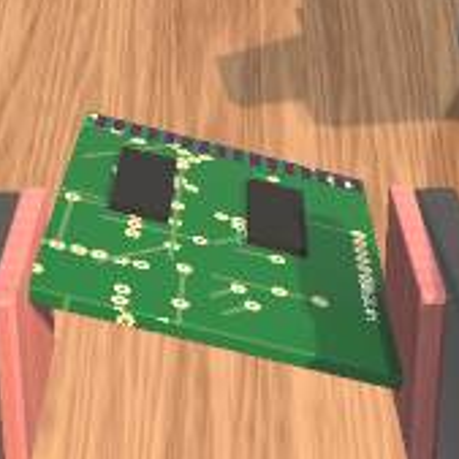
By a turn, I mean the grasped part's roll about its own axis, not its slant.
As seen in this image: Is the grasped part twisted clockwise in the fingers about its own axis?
yes

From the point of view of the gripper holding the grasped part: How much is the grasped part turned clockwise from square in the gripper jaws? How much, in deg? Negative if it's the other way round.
15

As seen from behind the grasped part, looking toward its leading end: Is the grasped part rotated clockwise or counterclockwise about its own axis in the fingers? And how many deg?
clockwise, 15 deg

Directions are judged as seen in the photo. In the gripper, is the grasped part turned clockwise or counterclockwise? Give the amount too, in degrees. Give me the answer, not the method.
clockwise, 15 deg

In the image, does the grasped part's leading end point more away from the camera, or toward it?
away
